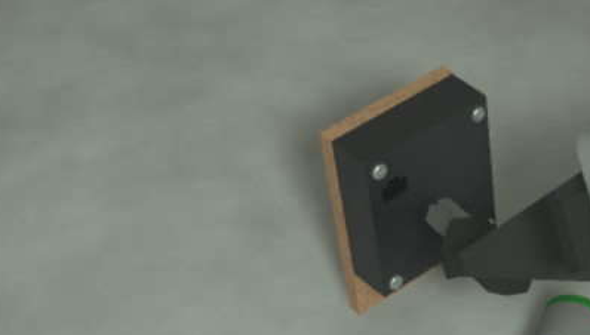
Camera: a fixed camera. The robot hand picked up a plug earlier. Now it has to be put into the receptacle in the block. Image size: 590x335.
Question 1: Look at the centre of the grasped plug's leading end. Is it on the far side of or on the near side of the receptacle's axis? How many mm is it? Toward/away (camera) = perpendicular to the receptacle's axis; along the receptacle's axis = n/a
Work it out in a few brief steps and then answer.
Tip at (440, 211), receptacle at (394, 189)
Gap along the axis ≈ 25.7 mm
Pushed straight in, it lands at (395, 179)
Its miss has a component of 5.2 px to the near side
Scale that way ≈ 1.71 px/mm
Offset = 5.2 / 1.71 = 3.0 mm
Answer: 3.0 mm to the near side
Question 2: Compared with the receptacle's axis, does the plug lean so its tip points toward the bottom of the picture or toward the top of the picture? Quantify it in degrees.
5° up
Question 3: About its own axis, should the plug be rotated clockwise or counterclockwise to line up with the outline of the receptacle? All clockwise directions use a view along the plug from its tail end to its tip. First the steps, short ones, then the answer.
Across its tip, its midline runs from (437, 221) to (443, 200)
Matched to the receptacle, that would run from (441, 220) to (438, 202)
So it's rolled about 23° clockwise
Answer: Counterclockwise
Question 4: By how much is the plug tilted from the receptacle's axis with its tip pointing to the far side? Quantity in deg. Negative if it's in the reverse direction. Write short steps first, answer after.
If it were straight, the plug would be seen about 52° from end-on
It's seen about 49° from end-on
Its tail end leans 52 - 49 = 3° to the near side, so its tip points to the far side
Answer: 3
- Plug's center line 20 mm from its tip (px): (470, 239)
